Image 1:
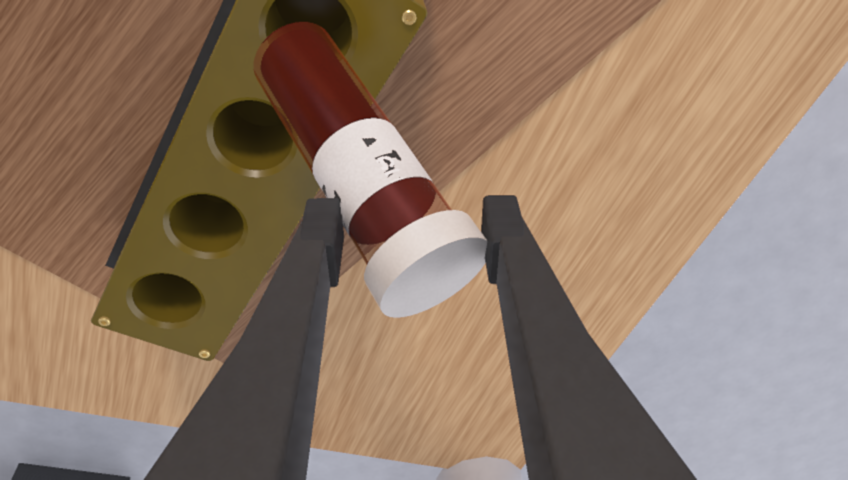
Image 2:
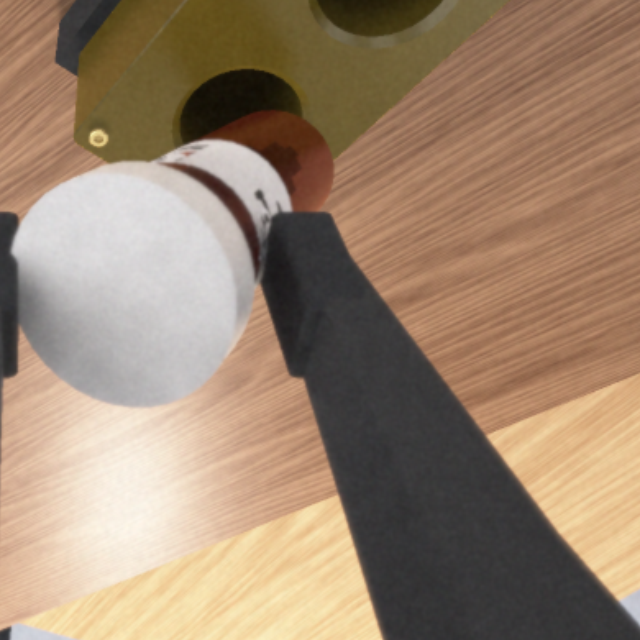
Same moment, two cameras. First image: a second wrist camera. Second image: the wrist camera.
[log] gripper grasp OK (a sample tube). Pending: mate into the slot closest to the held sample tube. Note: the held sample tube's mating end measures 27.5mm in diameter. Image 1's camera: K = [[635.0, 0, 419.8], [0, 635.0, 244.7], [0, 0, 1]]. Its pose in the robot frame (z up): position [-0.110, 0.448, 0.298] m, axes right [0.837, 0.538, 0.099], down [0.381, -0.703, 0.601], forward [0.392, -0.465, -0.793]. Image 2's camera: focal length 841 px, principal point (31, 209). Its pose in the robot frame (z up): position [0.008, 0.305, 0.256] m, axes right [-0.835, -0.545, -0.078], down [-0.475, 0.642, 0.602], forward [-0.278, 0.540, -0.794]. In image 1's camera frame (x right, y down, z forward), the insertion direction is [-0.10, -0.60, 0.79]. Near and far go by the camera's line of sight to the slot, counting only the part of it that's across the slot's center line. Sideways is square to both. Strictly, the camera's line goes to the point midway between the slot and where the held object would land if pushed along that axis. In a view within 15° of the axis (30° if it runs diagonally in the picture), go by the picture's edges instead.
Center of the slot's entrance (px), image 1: (308, 33)
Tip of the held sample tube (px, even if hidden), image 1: (292, 57)
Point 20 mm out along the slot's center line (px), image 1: (306, 54)
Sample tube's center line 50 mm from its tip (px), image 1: (362, 164)
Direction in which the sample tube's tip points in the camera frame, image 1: [-0.49, -0.75, 0.44]
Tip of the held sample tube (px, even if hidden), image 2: (271, 169)
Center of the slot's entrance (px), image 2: (241, 127)
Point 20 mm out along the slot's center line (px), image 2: (251, 172)
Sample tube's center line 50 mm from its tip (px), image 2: (208, 220)
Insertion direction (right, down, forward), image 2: [0.08, -0.60, 0.79]
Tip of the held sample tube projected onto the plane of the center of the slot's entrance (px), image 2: (260, 124)
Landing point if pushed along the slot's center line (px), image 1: (296, 36)

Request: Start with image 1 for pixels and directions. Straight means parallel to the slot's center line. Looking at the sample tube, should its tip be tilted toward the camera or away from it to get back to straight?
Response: away

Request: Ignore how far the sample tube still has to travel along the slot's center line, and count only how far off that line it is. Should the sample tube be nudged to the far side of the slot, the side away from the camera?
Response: No

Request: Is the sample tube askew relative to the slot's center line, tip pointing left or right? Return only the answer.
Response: Left

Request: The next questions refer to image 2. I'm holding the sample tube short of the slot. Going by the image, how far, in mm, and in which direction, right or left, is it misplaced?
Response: 4 mm, right
